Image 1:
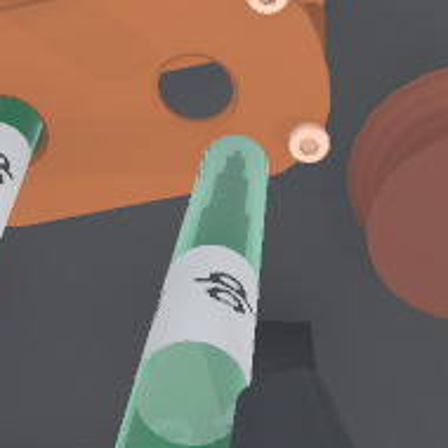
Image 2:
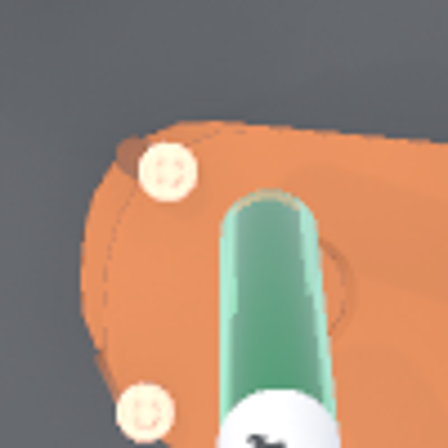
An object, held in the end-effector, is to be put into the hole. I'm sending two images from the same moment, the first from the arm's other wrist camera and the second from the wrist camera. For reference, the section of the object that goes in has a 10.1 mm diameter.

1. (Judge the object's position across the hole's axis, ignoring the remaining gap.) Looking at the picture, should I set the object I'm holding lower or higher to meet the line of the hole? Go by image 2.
lower
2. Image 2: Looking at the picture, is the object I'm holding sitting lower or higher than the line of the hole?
higher
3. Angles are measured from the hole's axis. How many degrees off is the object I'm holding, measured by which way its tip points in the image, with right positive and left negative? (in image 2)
6°
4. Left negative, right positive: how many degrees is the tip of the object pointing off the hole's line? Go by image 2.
6°
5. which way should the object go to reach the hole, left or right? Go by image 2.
right
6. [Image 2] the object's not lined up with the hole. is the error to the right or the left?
to the left
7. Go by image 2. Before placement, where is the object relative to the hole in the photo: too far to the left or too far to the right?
It's too far to the left.
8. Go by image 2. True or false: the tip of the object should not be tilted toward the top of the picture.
True
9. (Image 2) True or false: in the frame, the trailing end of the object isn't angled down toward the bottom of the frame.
False
